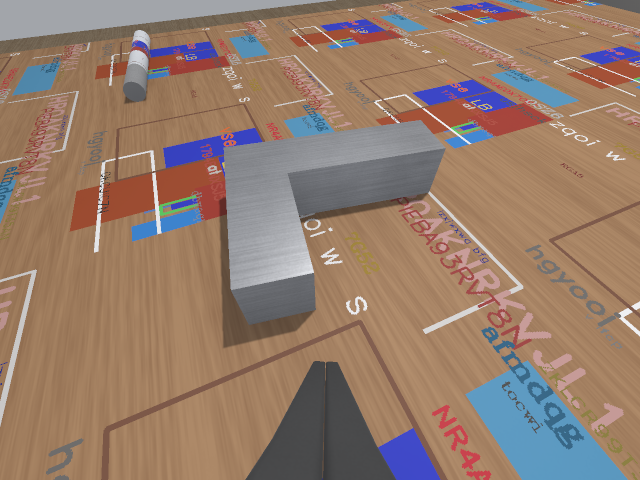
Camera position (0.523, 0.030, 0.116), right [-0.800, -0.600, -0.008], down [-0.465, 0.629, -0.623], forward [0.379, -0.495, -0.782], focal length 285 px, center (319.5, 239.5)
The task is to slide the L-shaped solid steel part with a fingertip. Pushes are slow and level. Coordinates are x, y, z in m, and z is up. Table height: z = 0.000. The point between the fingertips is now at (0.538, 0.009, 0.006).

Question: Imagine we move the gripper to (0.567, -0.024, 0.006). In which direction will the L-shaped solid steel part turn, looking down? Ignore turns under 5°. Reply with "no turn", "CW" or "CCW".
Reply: no turn
